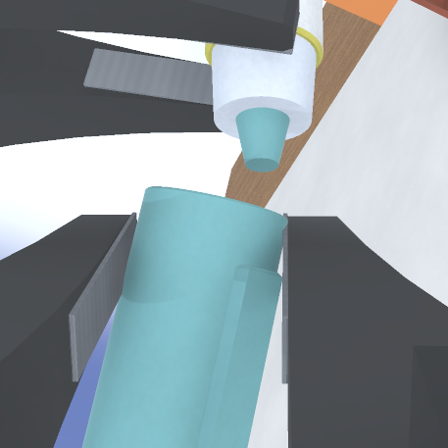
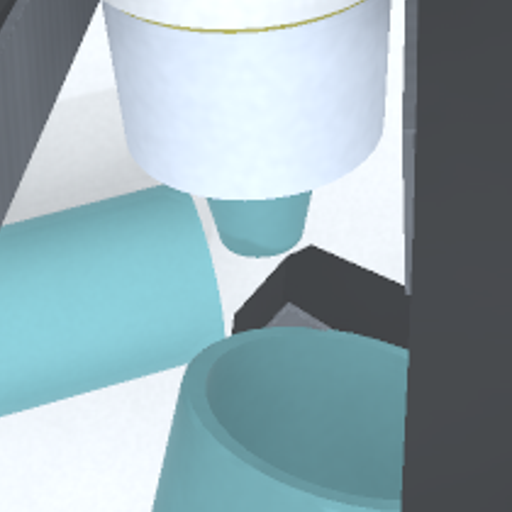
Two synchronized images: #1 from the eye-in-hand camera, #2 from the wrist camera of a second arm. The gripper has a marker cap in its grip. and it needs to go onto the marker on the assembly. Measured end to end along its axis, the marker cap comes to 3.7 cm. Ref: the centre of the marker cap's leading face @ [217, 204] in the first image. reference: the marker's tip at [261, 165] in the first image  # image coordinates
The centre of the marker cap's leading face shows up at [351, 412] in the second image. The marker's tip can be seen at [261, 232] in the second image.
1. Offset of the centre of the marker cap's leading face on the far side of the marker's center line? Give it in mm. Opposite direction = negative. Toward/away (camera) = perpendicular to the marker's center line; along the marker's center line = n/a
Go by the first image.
-5

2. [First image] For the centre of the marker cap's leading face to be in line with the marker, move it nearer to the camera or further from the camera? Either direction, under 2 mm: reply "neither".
further

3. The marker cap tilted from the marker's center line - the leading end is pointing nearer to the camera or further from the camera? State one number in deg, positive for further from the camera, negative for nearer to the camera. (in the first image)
-15

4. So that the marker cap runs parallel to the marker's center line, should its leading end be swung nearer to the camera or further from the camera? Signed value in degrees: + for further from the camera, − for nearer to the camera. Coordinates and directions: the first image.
15

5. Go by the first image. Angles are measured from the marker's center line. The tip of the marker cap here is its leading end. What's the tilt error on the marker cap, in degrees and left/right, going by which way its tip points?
11° right

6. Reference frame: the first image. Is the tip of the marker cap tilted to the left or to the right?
The tip is tilted to the right.

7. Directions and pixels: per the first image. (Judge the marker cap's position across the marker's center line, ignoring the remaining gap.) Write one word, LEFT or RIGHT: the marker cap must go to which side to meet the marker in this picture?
RIGHT

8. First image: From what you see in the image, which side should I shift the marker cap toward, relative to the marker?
The right
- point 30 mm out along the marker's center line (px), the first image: [257, 380]
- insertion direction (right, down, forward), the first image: [0.01, -0.90, 0.43]
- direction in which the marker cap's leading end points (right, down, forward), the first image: [0.21, -0.96, 0.18]
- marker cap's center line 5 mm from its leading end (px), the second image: [331, 491]
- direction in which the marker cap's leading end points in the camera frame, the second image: [0.22, -0.95, -0.20]
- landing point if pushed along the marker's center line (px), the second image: [346, 294]
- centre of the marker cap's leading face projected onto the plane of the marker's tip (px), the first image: [219, 149]

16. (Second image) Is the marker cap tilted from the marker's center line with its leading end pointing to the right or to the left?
right

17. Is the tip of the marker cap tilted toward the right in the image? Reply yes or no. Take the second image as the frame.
yes
